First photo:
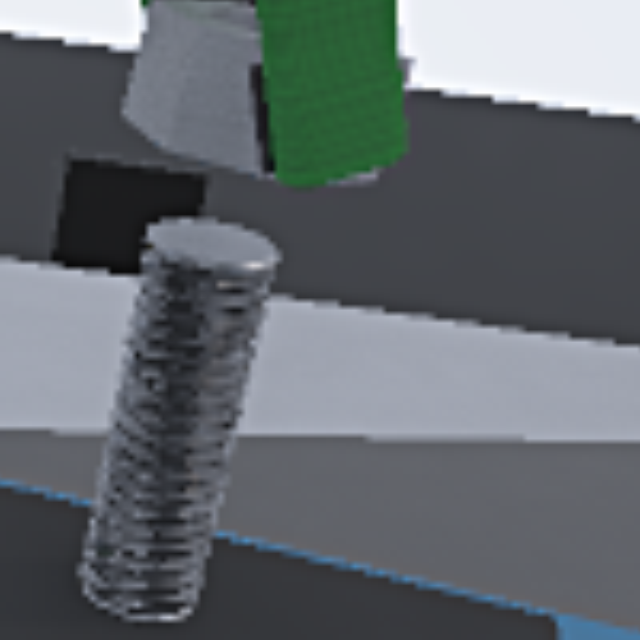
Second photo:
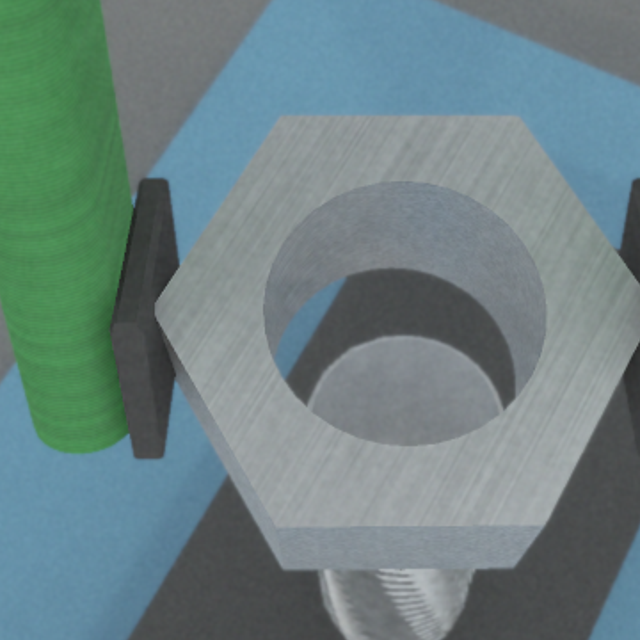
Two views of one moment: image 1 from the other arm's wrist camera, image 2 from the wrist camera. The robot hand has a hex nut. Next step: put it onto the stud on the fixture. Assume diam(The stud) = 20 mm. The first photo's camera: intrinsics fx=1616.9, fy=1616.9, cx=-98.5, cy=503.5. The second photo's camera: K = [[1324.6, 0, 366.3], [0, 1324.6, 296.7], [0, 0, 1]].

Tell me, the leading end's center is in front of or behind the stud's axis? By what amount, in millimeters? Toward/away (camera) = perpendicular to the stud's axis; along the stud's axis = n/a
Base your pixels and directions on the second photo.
In front, 1.5 mm
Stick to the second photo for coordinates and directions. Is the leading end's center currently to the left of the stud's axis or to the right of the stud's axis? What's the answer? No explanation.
Left
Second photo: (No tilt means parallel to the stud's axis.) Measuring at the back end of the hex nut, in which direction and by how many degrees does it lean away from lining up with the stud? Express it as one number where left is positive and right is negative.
-2°
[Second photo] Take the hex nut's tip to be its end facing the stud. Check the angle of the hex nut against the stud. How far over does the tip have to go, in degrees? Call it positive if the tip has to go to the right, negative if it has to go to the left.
+2°
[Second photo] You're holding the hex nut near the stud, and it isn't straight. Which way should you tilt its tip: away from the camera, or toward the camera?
toward
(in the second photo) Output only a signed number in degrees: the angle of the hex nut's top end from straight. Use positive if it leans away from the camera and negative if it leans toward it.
-5
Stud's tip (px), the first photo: (213, 240)
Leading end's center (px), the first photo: (246, 148)
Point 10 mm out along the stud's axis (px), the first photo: (227, 174)
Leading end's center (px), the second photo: (394, 380)
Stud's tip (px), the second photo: (405, 425)
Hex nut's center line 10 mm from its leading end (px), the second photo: (400, 340)
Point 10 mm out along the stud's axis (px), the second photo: (408, 384)
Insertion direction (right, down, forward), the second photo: [0.00, 0.44, 0.90]
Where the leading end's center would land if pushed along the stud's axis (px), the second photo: (391, 439)
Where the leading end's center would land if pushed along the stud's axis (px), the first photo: (225, 244)
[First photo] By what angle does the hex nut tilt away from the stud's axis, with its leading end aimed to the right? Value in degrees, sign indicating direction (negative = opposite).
-4
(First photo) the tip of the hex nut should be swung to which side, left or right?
right
